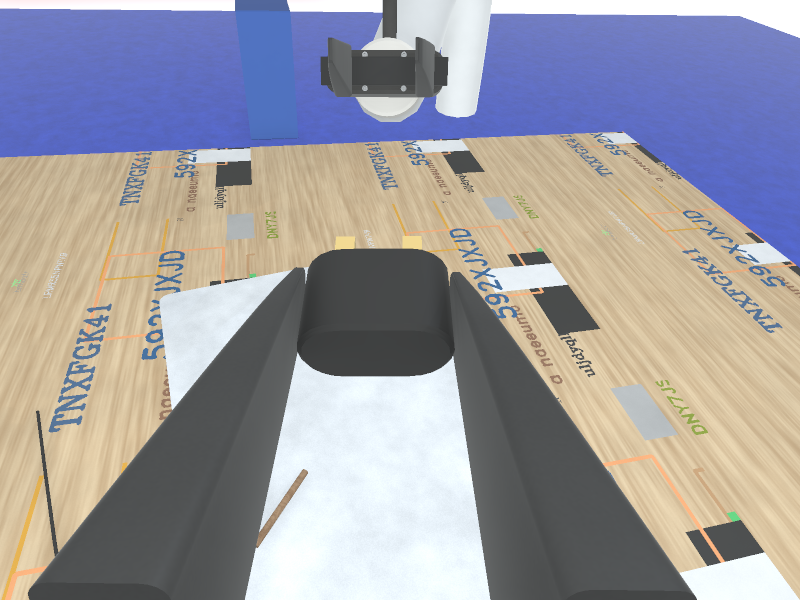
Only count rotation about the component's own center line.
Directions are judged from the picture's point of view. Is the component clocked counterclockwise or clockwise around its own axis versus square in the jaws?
Counterclockwise

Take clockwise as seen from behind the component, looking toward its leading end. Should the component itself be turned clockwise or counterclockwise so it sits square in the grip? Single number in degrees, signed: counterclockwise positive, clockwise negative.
-3.2
